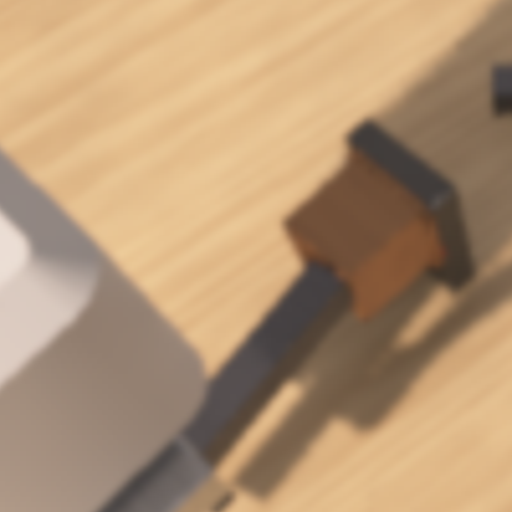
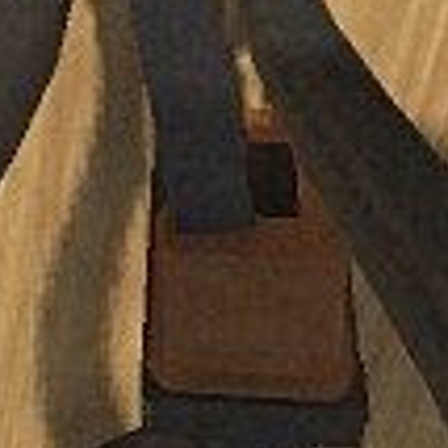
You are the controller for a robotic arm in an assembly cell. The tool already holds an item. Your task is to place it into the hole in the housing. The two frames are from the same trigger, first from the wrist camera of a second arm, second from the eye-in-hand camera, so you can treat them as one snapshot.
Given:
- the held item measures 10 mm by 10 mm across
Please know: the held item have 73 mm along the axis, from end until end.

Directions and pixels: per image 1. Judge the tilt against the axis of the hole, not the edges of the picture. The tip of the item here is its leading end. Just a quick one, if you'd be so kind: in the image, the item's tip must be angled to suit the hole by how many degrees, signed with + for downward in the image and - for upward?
+7°
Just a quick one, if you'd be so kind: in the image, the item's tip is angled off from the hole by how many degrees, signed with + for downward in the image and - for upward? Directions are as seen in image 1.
-7°
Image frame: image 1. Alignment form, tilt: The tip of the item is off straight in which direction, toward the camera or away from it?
The tip is off straight by 4° away from the camera.
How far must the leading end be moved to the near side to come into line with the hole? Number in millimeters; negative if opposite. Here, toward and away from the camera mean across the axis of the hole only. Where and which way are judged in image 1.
-6
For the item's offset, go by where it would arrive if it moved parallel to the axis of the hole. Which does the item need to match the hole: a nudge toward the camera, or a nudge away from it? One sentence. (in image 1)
It needs a nudge away from the camera.
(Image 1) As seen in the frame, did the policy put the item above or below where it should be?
Below
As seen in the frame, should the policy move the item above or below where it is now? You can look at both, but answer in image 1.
Above
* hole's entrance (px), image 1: (324, 272)
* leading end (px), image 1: (332, 281)
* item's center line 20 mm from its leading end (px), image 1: (273, 352)
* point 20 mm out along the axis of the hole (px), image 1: (255, 334)
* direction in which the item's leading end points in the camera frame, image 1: [0.57, -0.75, 0.33]
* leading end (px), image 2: (214, 195)
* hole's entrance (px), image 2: (253, 177)
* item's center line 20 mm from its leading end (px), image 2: (191, 75)
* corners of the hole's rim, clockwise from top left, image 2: (209, 139), (294, 143), (299, 218), (209, 213)
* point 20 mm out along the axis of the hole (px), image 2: (257, 58)
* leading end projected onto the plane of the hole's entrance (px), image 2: (214, 201)
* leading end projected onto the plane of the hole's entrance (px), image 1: (336, 278)
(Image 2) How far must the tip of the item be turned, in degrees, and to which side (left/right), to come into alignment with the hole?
8 degrees, left
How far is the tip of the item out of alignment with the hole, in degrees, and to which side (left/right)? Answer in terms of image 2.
8 degrees, right
